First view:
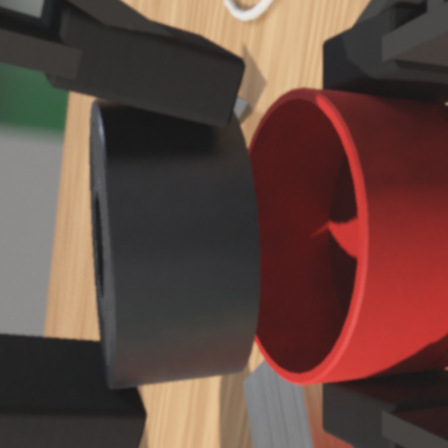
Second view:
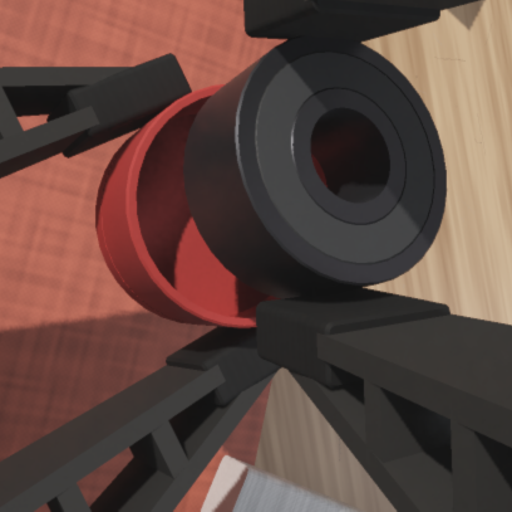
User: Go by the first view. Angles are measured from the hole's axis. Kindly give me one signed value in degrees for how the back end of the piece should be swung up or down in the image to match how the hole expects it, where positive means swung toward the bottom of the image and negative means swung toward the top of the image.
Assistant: -2.9°
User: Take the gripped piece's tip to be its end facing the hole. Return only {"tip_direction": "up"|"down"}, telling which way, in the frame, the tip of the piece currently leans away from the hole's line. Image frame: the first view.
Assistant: {"tip_direction": "up"}
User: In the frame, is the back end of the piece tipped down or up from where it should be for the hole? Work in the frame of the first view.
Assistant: down
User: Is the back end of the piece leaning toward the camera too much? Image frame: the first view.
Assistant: No
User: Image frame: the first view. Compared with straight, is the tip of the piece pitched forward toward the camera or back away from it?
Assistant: The tip is pitched forward toward the camera.
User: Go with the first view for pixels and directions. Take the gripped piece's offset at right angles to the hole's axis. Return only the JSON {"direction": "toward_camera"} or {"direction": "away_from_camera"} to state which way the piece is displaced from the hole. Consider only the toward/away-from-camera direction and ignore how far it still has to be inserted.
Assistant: {"direction": "away_from_camera"}
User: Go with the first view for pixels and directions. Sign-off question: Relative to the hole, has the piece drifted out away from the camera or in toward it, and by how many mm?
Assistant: Out away from the camera, 5 mm
